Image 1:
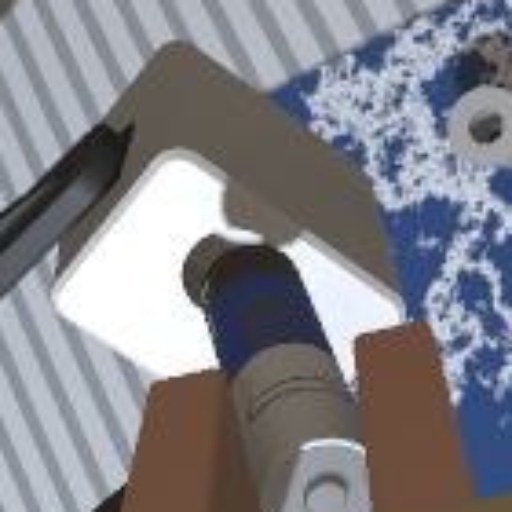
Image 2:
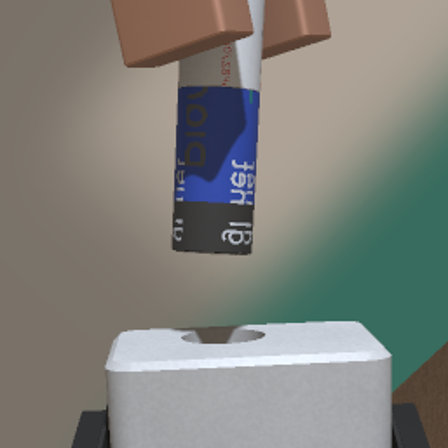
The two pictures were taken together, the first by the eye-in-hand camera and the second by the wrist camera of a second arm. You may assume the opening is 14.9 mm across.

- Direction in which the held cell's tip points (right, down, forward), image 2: [-0.05, 0.99, 0.16]
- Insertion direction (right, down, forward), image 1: [-0.10, -0.54, 0.83]
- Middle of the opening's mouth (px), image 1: (231, 274)
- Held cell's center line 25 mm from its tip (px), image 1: (283, 380)
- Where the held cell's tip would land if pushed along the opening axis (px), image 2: (215, 331)
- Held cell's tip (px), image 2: (211, 253)
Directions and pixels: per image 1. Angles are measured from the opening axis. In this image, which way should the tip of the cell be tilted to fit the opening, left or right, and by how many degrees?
Right, 7 degrees
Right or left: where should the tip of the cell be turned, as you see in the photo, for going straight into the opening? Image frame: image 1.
right
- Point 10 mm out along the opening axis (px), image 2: (221, 279)
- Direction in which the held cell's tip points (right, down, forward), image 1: [-0.21, -0.53, 0.82]
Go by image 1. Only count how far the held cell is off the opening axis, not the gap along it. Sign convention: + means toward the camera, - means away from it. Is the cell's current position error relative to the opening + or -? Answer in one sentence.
The error is +.
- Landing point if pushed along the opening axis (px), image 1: (246, 244)
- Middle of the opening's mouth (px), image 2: (223, 336)
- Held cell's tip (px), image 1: (250, 289)
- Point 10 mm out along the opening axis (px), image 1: (234, 306)
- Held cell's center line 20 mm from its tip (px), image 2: (216, 138)
